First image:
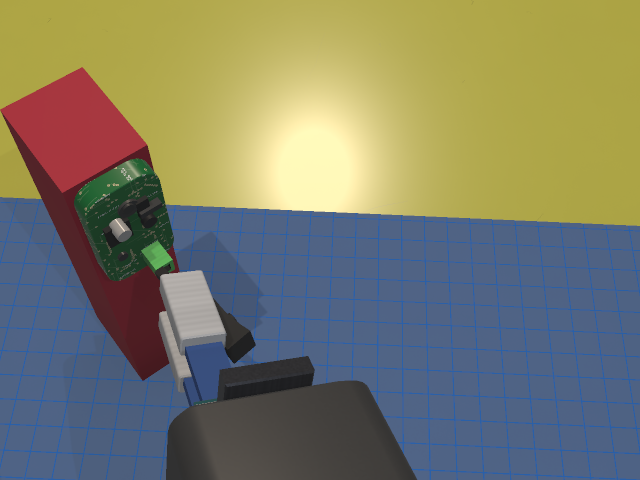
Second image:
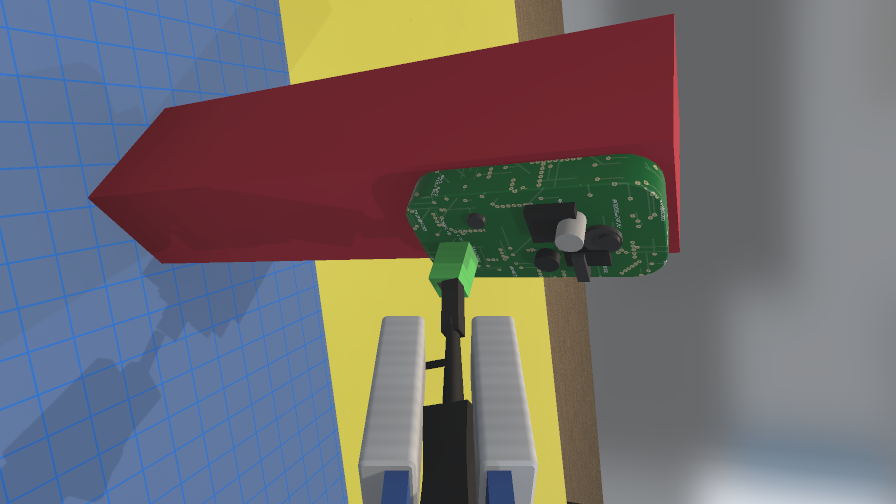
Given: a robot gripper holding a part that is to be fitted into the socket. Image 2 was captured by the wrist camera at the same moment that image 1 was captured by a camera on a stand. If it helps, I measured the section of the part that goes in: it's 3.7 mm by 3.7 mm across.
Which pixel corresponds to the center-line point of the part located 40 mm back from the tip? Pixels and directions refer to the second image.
(454, 479)

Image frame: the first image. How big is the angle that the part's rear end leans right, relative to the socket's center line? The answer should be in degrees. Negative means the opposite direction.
7.5

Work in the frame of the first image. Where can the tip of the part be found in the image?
(159, 272)

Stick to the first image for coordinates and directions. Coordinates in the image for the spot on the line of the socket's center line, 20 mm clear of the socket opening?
(195, 308)

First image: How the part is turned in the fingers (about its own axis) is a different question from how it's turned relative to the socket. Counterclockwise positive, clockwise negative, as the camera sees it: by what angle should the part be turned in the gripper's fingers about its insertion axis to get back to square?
-22.4°

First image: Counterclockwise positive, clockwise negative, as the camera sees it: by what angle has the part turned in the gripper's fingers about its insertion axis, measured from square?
22.4°

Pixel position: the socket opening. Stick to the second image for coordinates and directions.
(448, 288)

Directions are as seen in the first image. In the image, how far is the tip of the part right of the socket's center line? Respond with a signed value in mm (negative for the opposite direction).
-2.3

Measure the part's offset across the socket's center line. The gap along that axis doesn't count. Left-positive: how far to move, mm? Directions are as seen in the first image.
-2.3 mm

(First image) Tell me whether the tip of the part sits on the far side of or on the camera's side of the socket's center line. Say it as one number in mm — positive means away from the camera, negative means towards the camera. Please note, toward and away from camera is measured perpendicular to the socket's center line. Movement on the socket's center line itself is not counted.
-2.6

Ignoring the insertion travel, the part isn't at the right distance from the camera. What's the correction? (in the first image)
Move it farther from the camera.

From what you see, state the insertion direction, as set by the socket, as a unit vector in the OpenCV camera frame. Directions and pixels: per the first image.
[-0.61, -0.68, 0.40]

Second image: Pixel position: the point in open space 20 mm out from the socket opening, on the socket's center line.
(424, 369)

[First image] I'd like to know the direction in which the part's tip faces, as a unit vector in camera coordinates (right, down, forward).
[-0.67, -0.50, 0.55]

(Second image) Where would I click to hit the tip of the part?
(452, 283)

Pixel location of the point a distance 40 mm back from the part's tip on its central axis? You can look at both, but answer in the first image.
(226, 333)

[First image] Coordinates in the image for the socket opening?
(165, 269)

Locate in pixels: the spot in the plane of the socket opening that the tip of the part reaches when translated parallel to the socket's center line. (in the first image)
(158, 270)

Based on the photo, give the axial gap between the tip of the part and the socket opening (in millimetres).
0.7 mm

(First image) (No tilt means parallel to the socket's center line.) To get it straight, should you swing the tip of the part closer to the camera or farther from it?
closer

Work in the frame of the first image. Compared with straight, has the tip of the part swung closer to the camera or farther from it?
farther

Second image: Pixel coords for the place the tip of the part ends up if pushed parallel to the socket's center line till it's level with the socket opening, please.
(453, 280)
